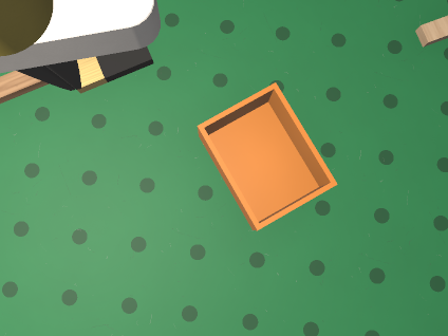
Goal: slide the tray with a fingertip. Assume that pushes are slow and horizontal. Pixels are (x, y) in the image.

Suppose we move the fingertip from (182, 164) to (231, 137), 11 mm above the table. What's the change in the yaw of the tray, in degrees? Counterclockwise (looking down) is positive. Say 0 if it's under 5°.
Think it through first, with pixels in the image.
In the image, it goes mostly right.
The center of mass is at (263, 159).
The push's line passes above the center of mass.
Pushing right, above the center of mass, turns it clockwise.
Answer: -26
